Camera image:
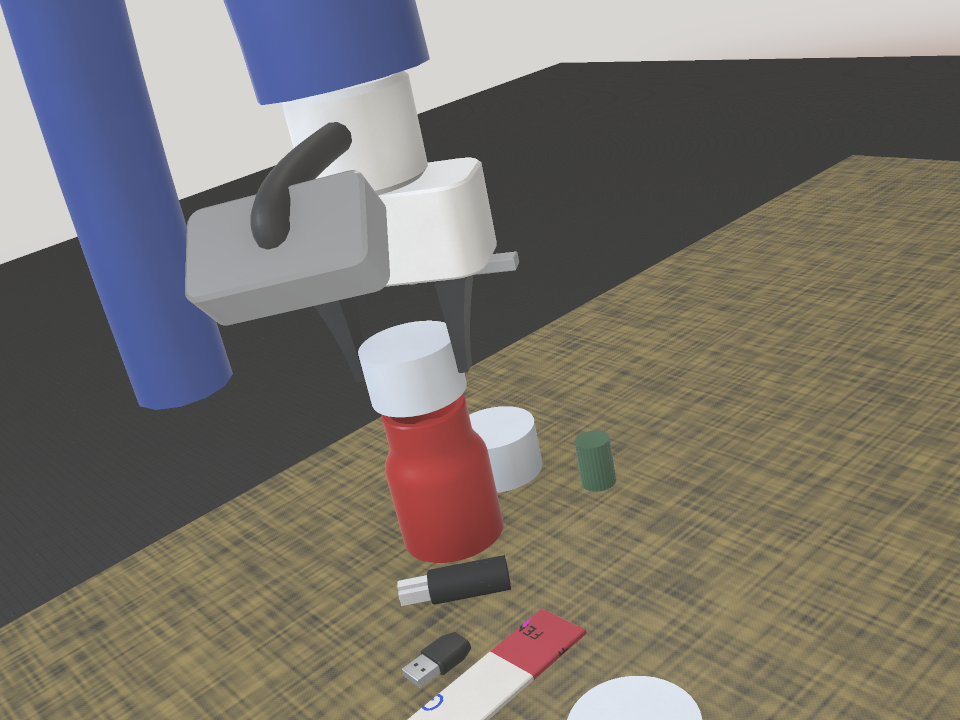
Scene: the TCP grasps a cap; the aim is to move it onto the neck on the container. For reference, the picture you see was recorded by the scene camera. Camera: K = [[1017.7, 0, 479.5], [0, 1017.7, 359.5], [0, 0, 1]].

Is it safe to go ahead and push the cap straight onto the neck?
Yes. It's lined up and straight, so guide it straight on.
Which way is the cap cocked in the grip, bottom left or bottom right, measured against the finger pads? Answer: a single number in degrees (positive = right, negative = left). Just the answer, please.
0.4
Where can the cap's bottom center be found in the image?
(419, 393)
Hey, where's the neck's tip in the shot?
(423, 406)
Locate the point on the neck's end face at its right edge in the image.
(463, 396)
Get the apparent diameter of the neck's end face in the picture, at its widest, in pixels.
82 px
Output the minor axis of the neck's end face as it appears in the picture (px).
36 px
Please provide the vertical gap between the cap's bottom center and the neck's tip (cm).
0.8 cm
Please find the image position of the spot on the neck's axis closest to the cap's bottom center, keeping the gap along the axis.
(419, 392)
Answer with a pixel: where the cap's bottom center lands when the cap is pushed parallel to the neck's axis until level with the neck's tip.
(422, 406)
